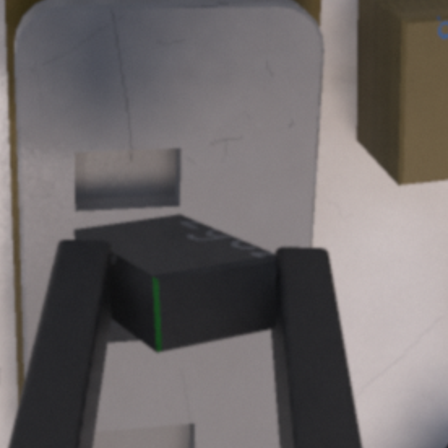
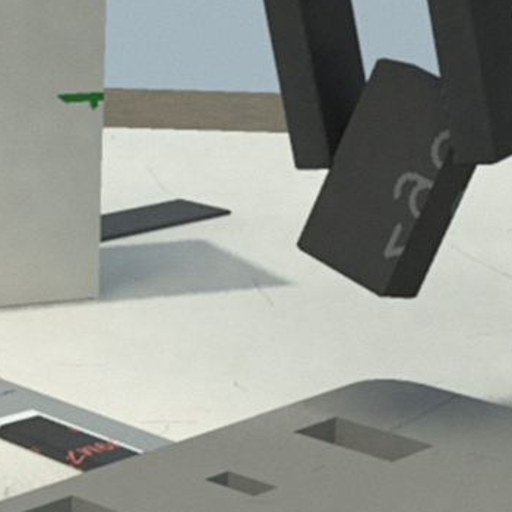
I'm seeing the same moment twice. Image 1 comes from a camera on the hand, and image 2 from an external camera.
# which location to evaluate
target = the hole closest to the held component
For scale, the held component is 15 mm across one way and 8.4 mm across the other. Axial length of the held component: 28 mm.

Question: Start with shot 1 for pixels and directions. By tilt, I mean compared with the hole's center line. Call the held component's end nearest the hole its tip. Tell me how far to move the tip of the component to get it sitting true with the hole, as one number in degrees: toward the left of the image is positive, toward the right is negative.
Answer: -18°
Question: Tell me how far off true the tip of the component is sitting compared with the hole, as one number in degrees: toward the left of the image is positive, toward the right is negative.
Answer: 18°
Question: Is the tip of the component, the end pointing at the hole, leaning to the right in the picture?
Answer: No
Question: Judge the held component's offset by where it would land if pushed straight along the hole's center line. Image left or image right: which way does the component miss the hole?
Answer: Image left
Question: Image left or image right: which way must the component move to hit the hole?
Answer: Image right
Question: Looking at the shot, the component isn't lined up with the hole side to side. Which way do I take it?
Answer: Right
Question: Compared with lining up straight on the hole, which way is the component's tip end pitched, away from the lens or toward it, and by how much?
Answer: Away from the lens, 9°
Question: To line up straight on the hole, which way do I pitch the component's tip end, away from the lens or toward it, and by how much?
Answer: Toward the lens, 9°
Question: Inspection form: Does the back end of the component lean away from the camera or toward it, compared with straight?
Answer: The back end leans 9° toward the camera.
